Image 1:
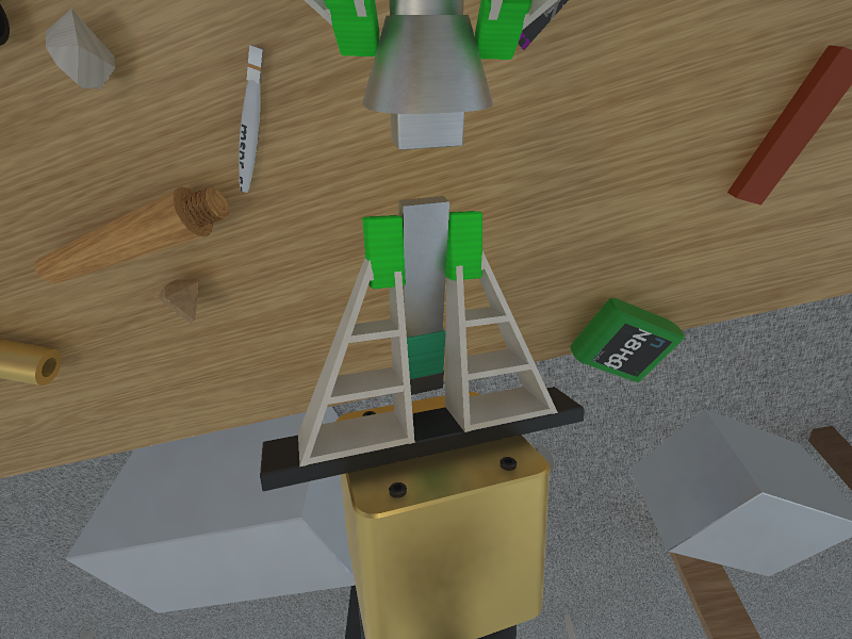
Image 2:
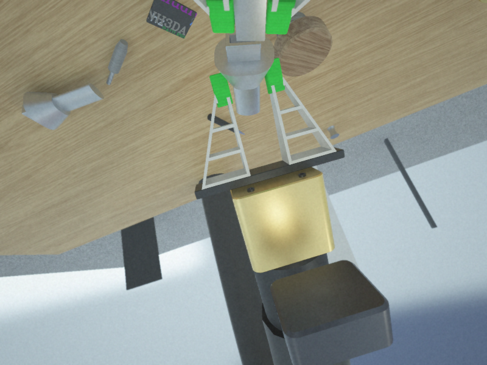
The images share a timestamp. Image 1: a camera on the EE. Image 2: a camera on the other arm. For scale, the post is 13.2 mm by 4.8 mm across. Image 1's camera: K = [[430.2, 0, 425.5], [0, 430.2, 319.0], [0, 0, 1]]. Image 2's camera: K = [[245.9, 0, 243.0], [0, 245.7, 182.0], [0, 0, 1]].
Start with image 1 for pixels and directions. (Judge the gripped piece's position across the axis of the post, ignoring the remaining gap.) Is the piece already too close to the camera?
No
